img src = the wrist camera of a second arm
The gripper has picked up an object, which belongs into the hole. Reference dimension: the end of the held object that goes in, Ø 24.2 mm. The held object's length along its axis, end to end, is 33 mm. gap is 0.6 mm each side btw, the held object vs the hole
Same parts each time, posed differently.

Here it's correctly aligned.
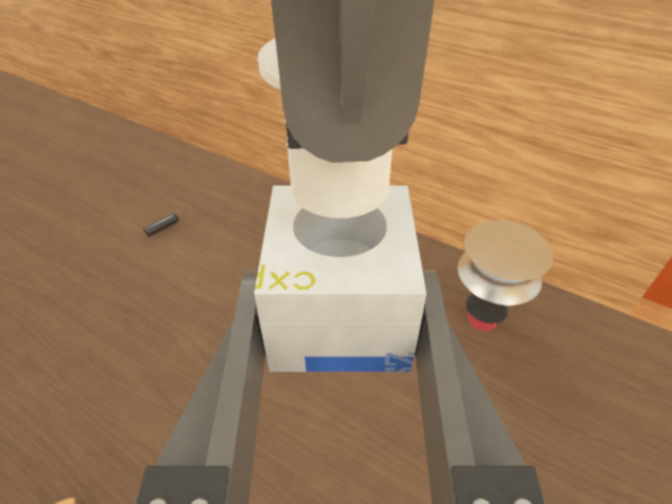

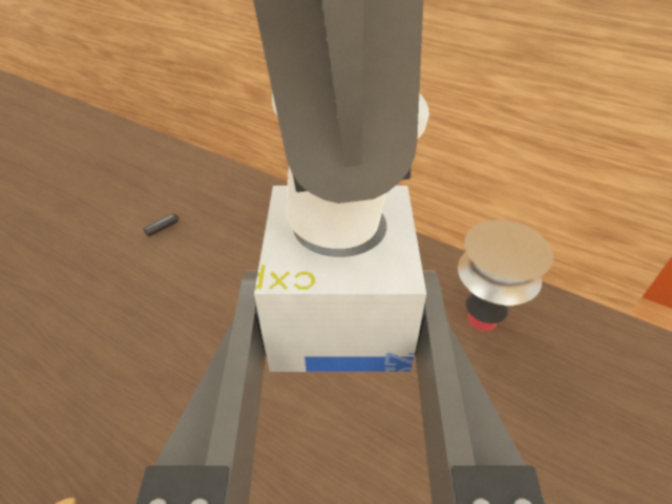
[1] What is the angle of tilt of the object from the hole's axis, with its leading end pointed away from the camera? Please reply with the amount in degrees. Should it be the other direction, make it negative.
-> 3
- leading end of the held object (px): (332, 214)
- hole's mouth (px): (339, 224)
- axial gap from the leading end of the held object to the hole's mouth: 4.6 mm

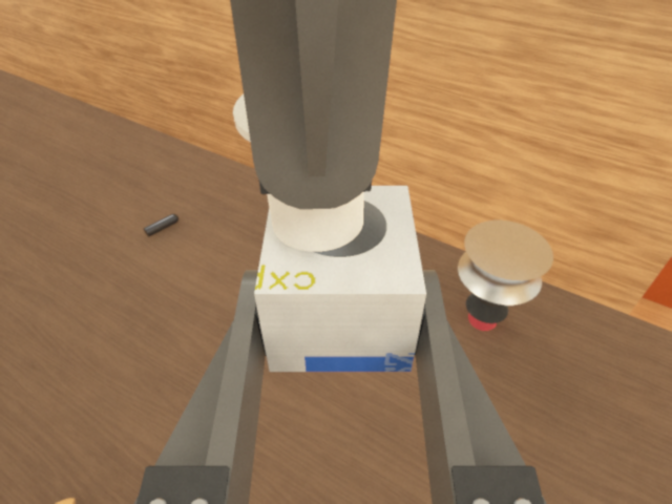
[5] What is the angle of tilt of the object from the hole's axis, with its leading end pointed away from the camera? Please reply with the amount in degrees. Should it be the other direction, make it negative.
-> 0
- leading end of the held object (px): (317, 220)
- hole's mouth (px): (339, 224)
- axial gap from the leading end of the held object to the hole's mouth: 1.4 mm

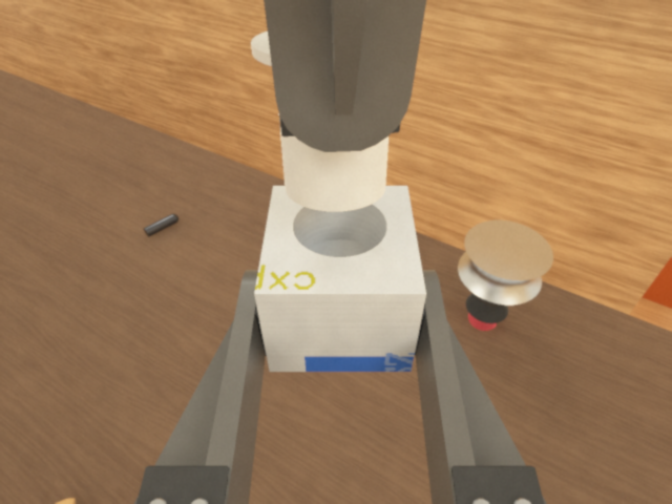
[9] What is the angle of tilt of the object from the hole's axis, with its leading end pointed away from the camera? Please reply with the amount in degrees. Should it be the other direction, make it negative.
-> -7
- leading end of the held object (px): (335, 185)
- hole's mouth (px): (339, 224)
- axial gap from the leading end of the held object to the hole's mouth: 14.7 mm

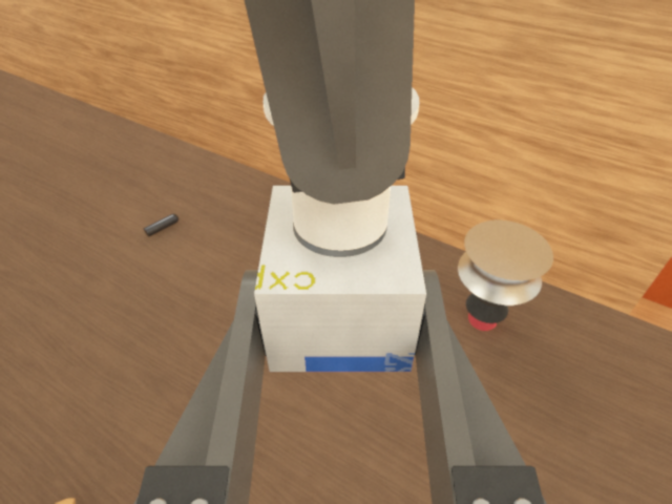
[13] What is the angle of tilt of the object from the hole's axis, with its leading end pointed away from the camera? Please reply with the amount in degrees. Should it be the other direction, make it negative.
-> -1
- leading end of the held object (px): (340, 219)
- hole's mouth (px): (339, 224)
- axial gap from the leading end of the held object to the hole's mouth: 4.0 mm

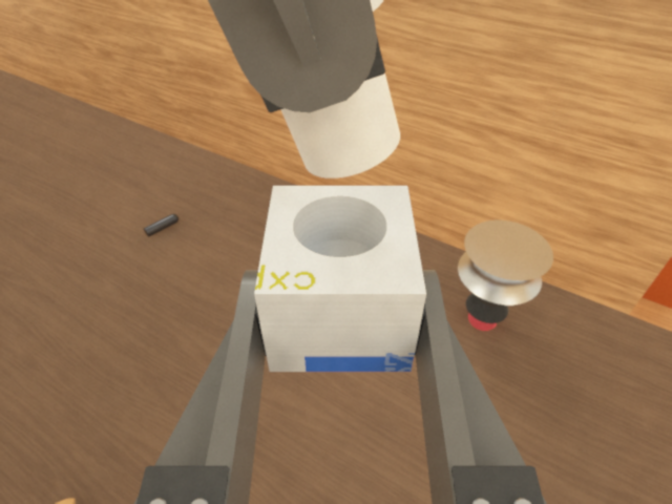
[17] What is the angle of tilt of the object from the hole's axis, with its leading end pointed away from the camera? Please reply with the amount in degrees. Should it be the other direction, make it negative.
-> 0
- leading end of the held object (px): (351, 146)
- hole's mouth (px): (339, 224)
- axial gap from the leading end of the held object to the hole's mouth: 21.1 mm

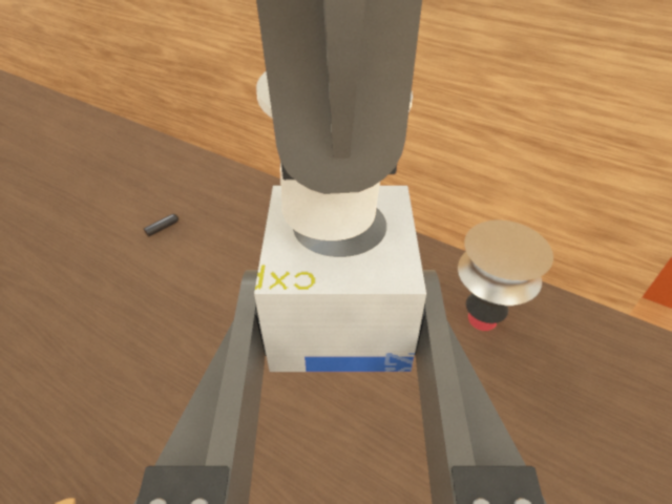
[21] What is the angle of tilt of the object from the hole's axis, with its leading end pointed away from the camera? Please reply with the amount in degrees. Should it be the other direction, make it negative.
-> 0
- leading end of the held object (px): (328, 209)
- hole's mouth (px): (339, 224)
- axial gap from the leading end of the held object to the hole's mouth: 5.5 mm

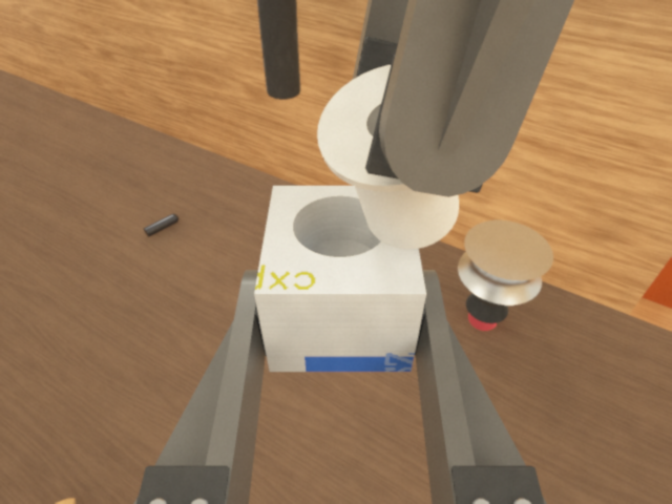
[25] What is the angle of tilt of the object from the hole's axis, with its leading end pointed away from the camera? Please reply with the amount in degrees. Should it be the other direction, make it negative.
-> 18
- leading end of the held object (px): (411, 208)
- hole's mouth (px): (339, 224)
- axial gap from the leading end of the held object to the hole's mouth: 4.6 mm
